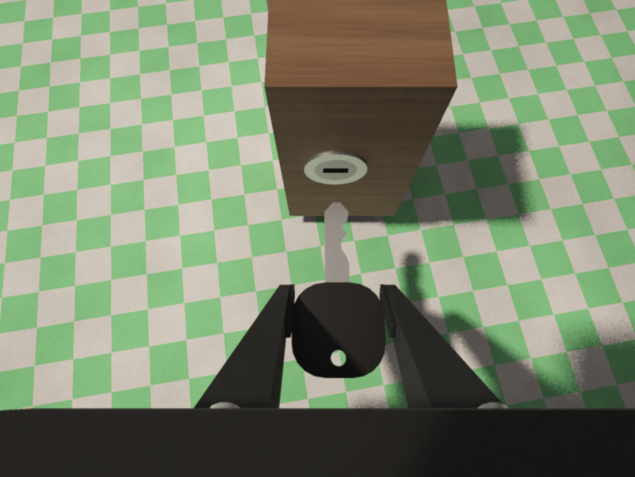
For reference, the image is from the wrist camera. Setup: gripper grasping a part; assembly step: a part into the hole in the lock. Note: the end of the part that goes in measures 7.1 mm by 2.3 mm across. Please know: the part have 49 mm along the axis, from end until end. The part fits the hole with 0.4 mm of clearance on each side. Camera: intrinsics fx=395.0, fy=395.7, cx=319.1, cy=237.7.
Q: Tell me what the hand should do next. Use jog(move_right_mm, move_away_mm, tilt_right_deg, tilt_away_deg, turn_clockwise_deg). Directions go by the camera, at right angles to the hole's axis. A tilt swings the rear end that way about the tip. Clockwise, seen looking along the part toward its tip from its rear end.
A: jog(-0.1, 0.3, 0, 0, 0)
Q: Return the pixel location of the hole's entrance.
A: (335, 170)
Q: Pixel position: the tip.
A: (336, 203)
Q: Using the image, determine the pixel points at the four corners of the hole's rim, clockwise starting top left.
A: (322, 168), (348, 168), (348, 172), (322, 172)
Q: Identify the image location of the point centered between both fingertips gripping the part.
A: (337, 290)
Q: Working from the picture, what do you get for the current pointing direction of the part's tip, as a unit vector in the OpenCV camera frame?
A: [0.00, -0.95, 0.31]
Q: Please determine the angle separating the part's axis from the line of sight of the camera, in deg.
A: 67.0
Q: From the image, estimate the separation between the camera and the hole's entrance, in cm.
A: 12.4 cm
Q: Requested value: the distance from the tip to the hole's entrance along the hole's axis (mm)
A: 11
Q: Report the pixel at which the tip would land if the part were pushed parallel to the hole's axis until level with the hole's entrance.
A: (335, 170)
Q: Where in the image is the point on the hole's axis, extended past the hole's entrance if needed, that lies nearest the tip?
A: (336, 204)
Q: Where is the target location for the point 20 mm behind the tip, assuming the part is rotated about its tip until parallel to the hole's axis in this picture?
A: (337, 269)
